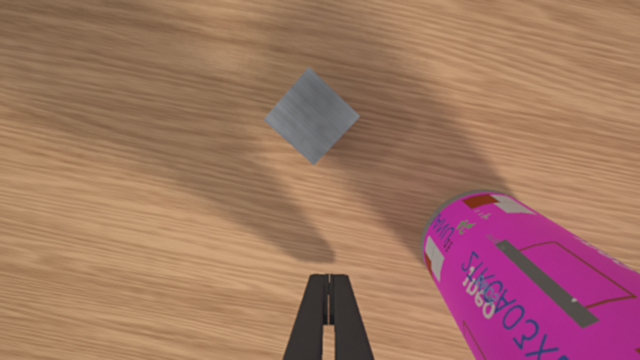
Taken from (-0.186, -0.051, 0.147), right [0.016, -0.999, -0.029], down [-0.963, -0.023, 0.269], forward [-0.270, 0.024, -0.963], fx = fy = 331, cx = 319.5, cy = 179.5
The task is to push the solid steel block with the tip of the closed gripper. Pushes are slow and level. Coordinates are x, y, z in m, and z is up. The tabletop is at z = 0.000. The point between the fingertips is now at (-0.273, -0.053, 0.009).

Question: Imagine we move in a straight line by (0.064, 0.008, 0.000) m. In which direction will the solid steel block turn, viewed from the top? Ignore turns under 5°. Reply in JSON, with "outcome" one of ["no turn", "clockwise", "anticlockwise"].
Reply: {"outcome": "no turn"}

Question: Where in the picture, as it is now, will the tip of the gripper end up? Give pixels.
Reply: (314, 142)

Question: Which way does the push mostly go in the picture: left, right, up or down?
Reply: up

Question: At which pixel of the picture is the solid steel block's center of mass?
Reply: (312, 116)
